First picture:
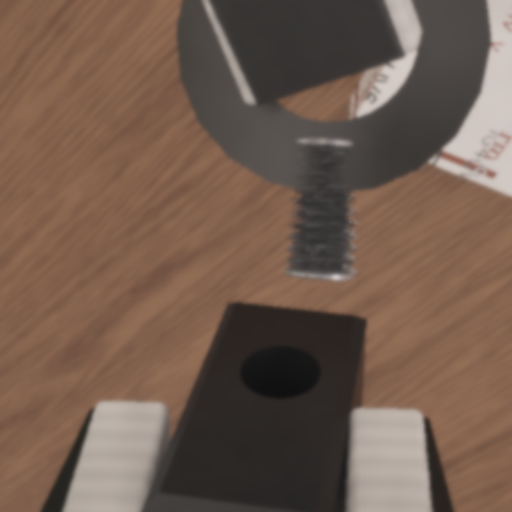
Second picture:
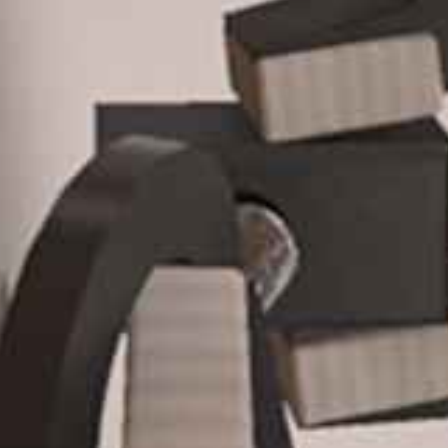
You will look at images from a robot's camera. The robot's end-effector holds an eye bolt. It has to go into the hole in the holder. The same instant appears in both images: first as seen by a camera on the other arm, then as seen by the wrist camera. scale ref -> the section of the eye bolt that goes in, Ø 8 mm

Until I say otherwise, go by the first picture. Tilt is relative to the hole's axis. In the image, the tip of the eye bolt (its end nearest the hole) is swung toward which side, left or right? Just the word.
left

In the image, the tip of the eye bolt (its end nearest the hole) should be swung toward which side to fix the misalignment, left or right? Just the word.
right

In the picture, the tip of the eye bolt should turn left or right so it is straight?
right

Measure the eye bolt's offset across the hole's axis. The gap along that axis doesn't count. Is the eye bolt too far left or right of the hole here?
right

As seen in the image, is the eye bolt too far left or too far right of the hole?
Too far right

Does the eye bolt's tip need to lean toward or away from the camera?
It needs to lean away from the camera.

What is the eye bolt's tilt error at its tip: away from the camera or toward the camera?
The tip is off by 27° toward the camera.

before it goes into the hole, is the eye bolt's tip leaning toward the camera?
yes
